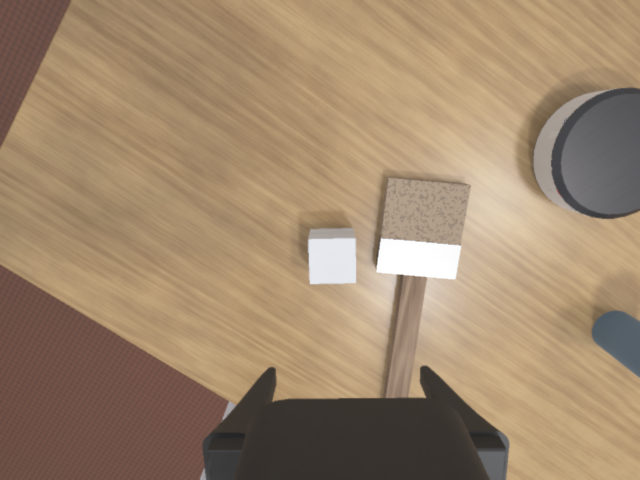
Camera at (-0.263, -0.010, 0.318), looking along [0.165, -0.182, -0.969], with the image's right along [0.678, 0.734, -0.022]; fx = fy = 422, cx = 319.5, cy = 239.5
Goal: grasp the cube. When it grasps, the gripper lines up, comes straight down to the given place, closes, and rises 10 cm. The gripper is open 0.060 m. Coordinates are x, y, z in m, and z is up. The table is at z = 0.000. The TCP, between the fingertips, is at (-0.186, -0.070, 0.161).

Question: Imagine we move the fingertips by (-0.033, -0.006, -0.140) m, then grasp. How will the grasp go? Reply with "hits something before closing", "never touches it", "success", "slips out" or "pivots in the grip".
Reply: hits something before closing
